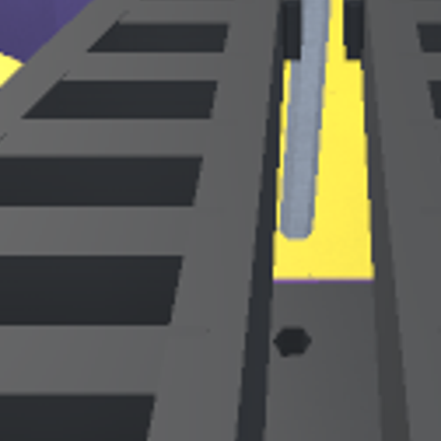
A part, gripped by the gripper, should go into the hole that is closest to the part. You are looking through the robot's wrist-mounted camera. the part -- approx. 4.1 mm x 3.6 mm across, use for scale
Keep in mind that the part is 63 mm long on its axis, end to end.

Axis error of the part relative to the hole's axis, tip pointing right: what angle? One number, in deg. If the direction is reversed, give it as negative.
-5.0
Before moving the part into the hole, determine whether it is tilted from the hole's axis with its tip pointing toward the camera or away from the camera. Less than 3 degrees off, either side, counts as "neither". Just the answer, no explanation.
Toward
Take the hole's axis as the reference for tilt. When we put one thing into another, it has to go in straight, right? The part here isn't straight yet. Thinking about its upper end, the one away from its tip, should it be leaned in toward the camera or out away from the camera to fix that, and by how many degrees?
In toward the camera, 6.9 degrees.
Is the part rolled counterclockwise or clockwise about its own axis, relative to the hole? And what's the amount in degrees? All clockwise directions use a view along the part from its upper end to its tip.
Hard to tell from this view: probably between 2.0 degrees clockwise and 28.0 degrees counterclockwise. I'd look again from closer, or from another side.
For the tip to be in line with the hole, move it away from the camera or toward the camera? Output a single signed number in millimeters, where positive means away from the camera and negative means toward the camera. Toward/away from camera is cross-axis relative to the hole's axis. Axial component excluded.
0.8
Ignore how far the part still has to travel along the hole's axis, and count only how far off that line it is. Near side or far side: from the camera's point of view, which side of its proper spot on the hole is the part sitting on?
Near side
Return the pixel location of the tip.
(295, 232)
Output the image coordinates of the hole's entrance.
(292, 341)
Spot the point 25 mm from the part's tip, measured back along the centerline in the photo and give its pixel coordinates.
(310, 37)
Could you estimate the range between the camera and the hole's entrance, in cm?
14.4 cm
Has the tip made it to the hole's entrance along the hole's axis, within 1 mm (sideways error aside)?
No
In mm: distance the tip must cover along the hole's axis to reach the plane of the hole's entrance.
17.6 mm
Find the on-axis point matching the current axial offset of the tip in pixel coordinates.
(289, 227)
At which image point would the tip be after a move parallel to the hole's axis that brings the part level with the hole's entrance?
(298, 346)
